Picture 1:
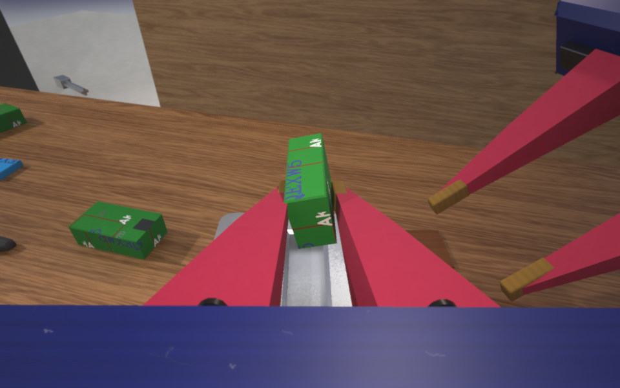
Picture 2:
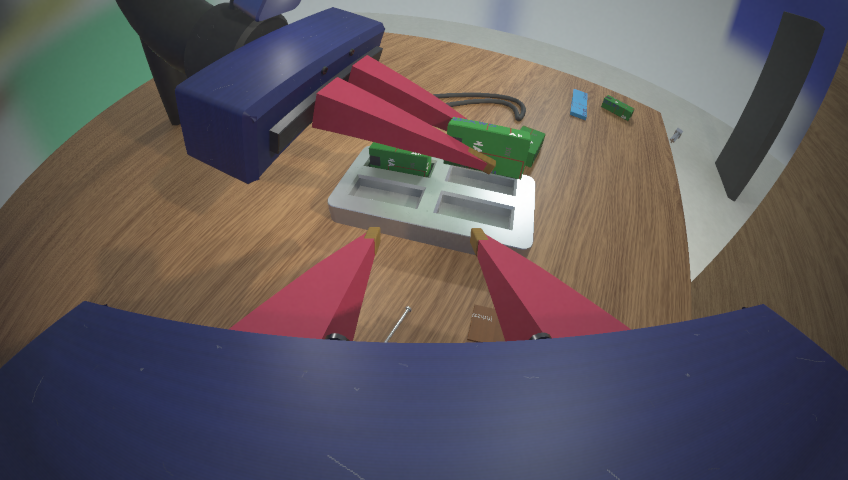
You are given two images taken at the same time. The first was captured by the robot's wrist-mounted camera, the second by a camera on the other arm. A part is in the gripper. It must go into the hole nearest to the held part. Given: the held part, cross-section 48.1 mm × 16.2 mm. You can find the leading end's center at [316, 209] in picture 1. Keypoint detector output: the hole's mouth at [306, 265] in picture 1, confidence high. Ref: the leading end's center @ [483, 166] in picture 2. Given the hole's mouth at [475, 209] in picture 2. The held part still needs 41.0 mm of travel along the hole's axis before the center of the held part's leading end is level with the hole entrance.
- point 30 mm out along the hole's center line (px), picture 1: [307, 225]
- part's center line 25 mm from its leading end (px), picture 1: [305, 165]
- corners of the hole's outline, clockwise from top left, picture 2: [443, 192], [512, 207], [510, 227], [436, 211]
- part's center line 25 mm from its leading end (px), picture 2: [490, 129]
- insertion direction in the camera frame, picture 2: [-0.03, 0.64, 0.77]
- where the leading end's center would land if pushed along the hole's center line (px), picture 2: [474, 212]
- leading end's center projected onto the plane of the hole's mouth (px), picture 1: [314, 266]
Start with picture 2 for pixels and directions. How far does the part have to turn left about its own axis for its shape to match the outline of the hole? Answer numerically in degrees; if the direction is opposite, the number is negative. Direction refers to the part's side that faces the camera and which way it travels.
0
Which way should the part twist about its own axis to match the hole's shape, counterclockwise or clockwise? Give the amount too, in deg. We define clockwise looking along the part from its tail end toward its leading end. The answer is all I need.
0°
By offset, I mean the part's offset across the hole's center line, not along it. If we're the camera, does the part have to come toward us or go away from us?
away from us
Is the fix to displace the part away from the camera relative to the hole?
Yes
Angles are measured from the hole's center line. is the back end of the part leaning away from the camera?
yes
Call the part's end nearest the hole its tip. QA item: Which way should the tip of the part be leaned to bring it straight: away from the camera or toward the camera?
The tip should be leaned 13° away from the camera.
